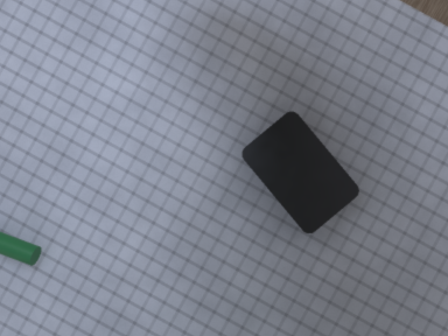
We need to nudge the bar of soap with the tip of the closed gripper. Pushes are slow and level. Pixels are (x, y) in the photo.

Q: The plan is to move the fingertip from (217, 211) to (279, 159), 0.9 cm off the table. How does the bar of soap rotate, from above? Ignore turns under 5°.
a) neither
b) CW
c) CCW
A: b
